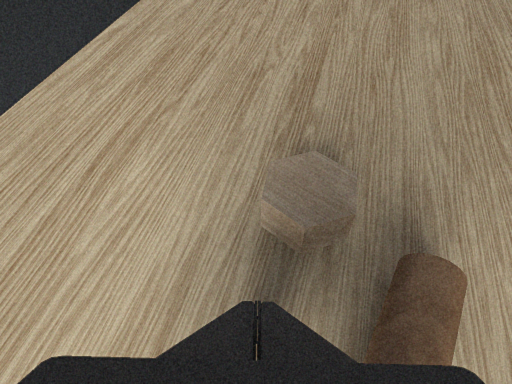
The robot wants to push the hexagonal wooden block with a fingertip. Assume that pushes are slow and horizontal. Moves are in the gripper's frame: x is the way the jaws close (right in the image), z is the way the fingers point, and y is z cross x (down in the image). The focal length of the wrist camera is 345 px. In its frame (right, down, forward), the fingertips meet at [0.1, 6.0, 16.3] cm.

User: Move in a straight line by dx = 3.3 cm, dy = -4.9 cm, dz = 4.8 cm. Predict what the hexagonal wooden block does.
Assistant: It slides, and turns counterclockwise by about 25° (seen from above).

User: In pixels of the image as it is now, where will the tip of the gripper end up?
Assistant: [315, 204]
